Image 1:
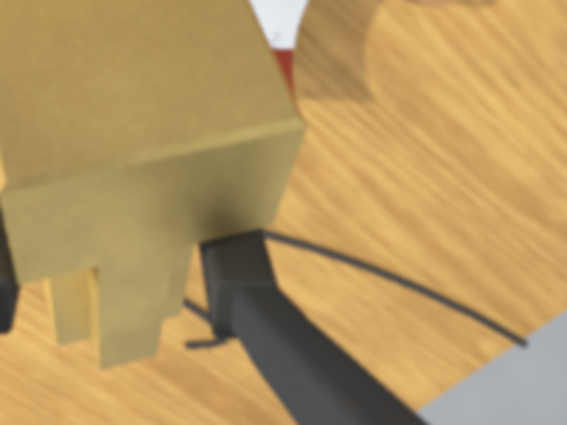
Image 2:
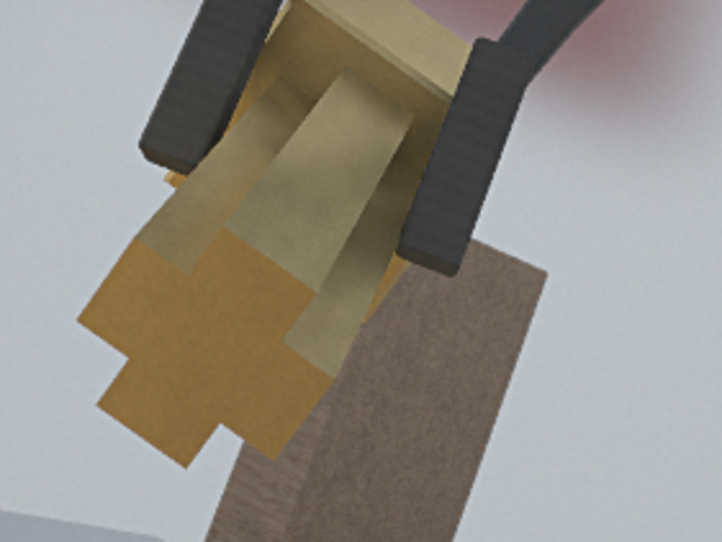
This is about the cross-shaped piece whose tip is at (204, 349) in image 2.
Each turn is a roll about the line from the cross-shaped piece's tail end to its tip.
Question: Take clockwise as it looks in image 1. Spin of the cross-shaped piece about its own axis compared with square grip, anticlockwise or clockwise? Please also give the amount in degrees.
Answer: Anticlockwise, 16 degrees

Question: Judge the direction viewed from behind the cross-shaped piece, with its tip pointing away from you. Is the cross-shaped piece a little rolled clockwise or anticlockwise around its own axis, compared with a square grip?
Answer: Anticlockwise

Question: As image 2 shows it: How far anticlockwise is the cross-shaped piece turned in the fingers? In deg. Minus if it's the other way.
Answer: -16
